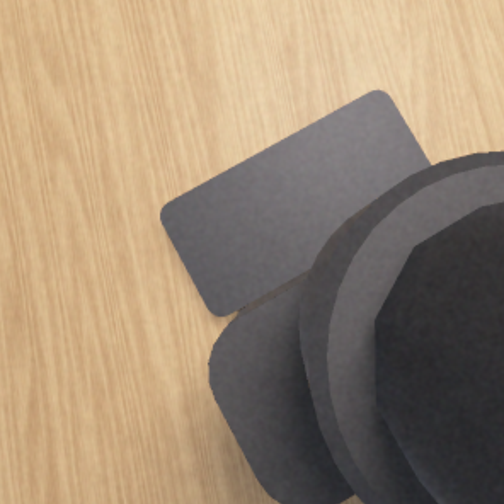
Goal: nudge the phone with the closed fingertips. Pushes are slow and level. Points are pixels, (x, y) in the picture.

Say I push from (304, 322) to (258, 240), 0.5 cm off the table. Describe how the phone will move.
It slides, and turns clockwise by about 20° (seen from above).
